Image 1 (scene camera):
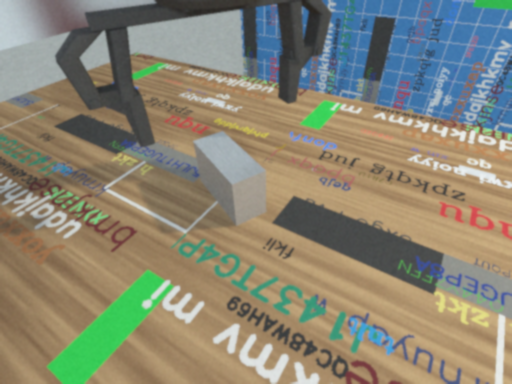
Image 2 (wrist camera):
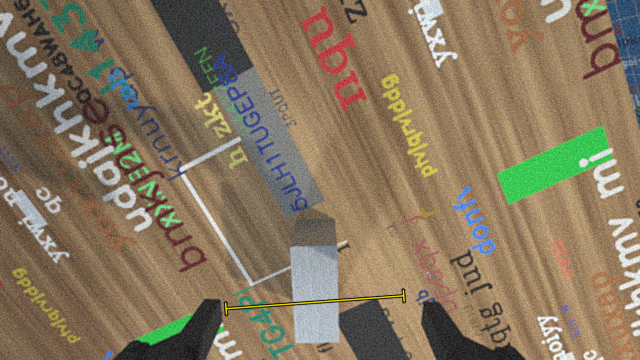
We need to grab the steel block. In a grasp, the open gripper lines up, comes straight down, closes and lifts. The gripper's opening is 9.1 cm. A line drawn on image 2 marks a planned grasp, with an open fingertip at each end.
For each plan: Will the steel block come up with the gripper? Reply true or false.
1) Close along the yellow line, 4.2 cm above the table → false
